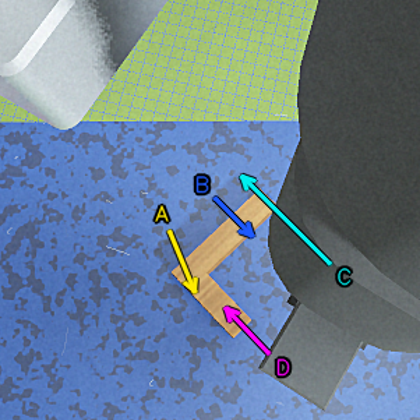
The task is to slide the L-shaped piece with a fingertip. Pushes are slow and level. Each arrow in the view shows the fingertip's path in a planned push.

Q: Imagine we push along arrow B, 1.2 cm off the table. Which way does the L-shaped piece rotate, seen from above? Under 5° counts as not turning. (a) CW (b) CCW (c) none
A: a
